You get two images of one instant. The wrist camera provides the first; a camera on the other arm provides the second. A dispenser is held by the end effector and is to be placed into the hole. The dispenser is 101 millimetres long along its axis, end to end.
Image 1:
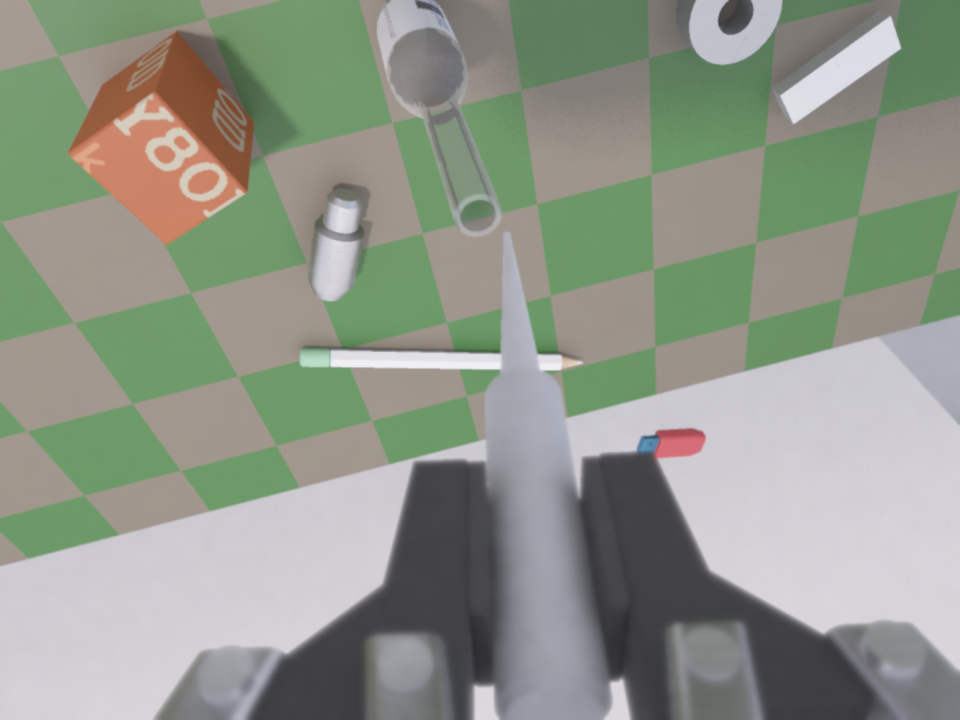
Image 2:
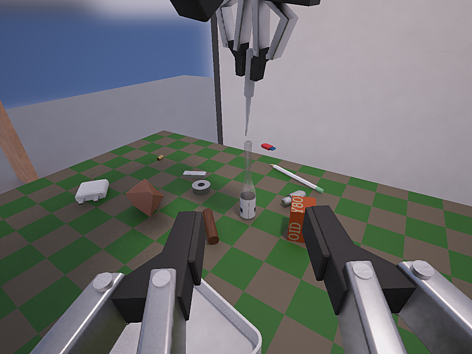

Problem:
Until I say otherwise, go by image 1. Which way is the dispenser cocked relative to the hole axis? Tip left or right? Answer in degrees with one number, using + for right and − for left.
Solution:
7
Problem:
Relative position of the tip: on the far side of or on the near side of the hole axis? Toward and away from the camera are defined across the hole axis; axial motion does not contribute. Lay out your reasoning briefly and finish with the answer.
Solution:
Image 1: tip at x=506, y=234, hole at x=478, y=215
Image 2: tip at x=246, y=135, hole at x=248, y=141
Let g be the gap along the axis, d the offset away from image 1's camera, and s the offset to the right in image 1
s ≈ 4.2 mm
In image 1 it looks 5.4 mm out along the axis: 0.53 g + 0.85 d - 0.02 s = 5.4
In image 2 it looks 7.5 mm out along the axis: 0.93 g + 0.35 d + 0.14 s = 7.5
Solving: g = 6.5 mm, d = 2.4 mm
Answer: far side
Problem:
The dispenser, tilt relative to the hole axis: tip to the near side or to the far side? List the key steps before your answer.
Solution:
If it were straight, the dispenser would be seen about 34° from end-on
It's seen about 26° from end-on
Its back end leans 34 - 26 = 8° to the near side, so its tip points to the far side
Answer: far side
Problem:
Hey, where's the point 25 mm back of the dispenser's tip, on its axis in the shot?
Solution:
x=513, y=297
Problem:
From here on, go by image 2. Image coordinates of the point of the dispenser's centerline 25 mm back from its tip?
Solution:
x=247, y=117
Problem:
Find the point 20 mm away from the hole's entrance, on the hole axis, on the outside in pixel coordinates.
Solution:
x=248, y=126
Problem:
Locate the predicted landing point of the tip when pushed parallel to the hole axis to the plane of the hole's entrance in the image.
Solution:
x=246, y=140
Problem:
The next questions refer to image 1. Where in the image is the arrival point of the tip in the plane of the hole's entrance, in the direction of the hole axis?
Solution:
x=500, y=217
